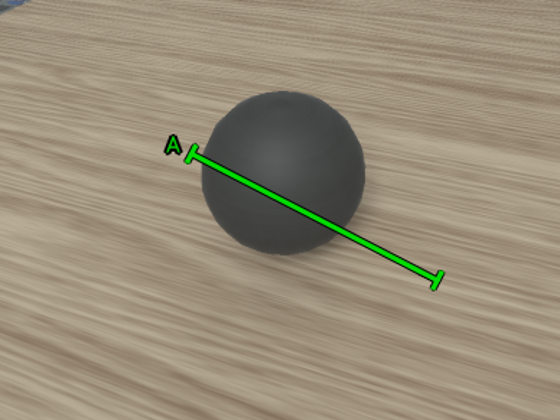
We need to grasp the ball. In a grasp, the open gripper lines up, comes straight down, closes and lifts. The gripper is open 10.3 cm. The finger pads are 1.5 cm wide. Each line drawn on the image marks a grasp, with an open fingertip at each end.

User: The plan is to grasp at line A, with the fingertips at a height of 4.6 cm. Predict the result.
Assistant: A finger catches its edge, and pushes it aside.
